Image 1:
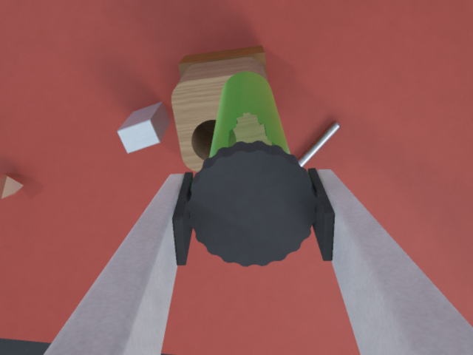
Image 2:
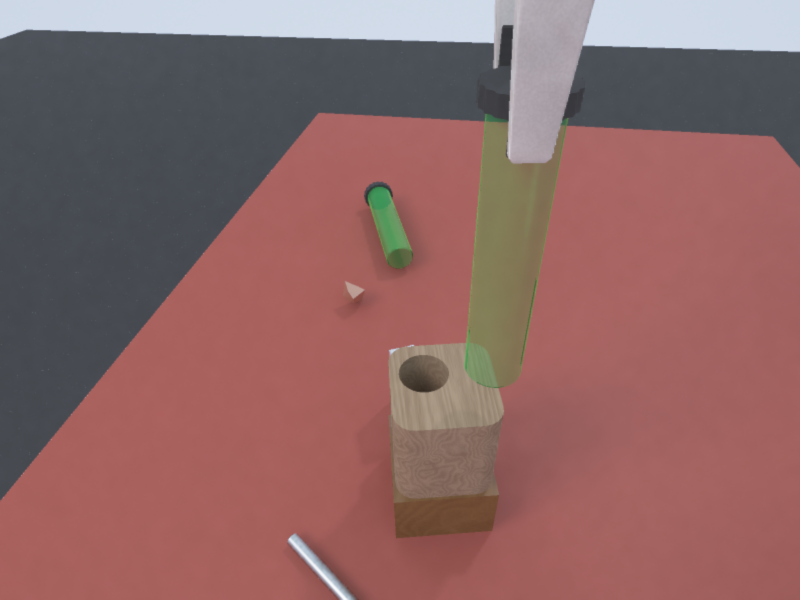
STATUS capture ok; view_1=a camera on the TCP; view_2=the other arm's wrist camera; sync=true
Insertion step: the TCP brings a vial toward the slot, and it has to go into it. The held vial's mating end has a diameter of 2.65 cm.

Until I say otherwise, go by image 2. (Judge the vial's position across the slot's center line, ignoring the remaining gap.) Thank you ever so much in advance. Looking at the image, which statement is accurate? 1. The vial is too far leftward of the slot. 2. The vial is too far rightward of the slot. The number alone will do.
2
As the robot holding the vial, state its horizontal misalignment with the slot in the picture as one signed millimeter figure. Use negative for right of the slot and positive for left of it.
-34.1 mm
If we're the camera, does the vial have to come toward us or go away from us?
away from us
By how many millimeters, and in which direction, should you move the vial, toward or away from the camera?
16.7 mm away from the camera
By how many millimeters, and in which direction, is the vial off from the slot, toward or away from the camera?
16.7 mm toward the camera
